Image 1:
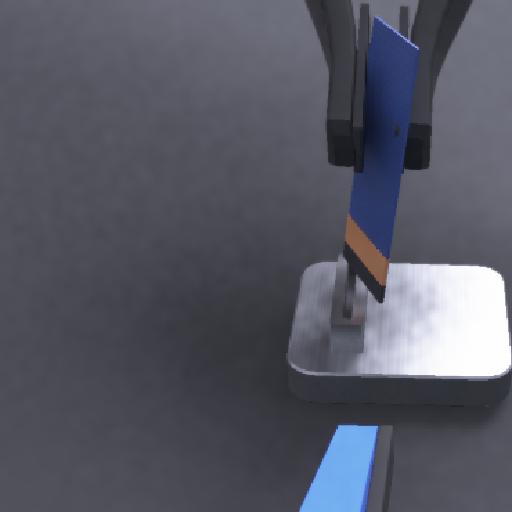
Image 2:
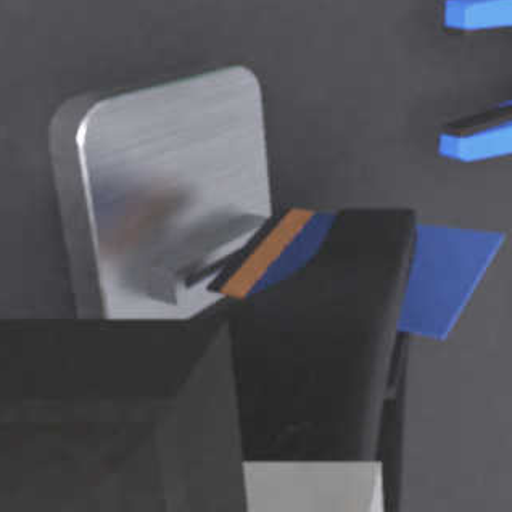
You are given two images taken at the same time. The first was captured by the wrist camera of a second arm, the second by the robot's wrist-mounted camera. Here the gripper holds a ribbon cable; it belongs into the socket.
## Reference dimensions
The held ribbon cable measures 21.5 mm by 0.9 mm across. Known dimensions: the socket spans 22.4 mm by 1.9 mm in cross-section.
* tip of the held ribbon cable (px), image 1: (362, 279)
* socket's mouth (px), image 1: (350, 287)
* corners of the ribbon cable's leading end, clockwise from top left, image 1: (342, 256), (346, 256), (383, 303), (379, 303)
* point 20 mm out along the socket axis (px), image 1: (349, 204)
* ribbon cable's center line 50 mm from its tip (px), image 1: (394, 44)
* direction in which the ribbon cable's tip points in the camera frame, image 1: [-0.18, 0.86, 0.47]
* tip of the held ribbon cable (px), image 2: (244, 247)
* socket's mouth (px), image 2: (230, 259)
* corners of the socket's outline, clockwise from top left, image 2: (185, 279), (268, 232), (269, 241), (186, 289)
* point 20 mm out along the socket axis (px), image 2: (316, 278)
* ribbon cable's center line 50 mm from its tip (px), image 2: (462, 281)
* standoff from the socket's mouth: 2.9 mm
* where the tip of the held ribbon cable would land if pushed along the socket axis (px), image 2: (232, 244)
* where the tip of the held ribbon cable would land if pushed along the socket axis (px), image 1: (362, 290)

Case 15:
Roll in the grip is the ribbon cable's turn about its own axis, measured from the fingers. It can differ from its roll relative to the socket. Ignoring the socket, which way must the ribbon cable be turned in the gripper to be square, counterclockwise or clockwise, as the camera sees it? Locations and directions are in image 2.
It must be turned clockwise in the gripper.

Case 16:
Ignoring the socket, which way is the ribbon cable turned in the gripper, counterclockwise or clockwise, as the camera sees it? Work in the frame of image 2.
It's turned counterclockwise in the gripper.

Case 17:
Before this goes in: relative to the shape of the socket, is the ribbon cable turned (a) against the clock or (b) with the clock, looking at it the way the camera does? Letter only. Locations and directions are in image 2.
a

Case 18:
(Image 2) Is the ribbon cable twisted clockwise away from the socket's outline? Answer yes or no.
No

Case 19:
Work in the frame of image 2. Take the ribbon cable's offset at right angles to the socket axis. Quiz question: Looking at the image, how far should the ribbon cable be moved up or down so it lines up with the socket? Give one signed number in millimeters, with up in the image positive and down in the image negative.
-2.7 mm

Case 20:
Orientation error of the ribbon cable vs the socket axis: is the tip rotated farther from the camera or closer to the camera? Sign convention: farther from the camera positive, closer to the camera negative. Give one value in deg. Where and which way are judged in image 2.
9

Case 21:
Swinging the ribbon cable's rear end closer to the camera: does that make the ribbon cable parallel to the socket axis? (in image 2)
no

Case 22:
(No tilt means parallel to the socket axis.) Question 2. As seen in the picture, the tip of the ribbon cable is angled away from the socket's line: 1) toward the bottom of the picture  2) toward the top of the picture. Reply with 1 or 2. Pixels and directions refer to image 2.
1

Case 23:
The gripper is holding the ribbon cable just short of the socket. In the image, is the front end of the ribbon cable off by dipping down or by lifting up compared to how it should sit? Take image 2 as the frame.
down

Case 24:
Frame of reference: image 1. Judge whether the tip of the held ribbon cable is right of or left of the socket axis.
right

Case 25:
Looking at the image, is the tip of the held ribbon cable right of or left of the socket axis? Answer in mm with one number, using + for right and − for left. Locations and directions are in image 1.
2.6
